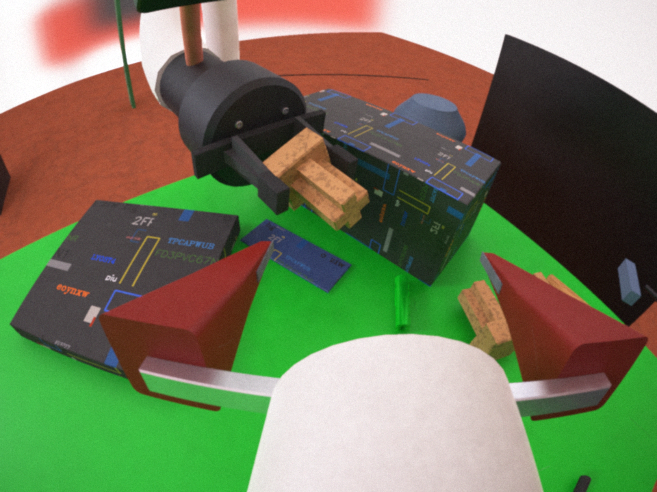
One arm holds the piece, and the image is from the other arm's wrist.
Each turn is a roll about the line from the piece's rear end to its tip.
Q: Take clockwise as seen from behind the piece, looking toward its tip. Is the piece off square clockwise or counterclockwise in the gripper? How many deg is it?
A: Clockwise, 24.3°
